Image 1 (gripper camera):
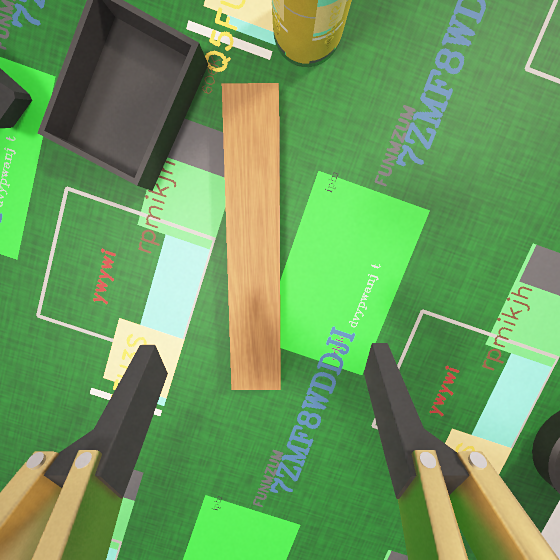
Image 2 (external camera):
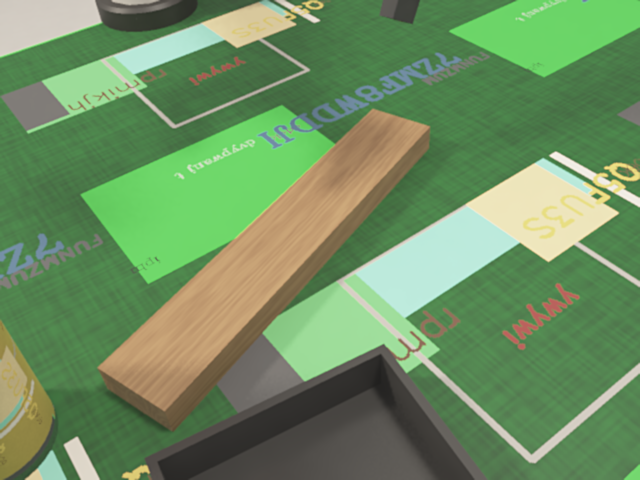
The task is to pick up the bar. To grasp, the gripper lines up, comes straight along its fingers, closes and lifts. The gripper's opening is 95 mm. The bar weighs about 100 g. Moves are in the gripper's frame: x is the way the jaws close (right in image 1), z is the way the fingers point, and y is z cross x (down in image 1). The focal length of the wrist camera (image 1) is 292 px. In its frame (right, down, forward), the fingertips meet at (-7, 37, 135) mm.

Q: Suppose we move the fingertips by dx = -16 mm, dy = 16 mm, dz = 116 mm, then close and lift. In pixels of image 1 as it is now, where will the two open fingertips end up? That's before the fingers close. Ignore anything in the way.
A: (193, 252) and (311, 251)

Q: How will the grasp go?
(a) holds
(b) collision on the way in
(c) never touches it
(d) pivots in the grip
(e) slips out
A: a
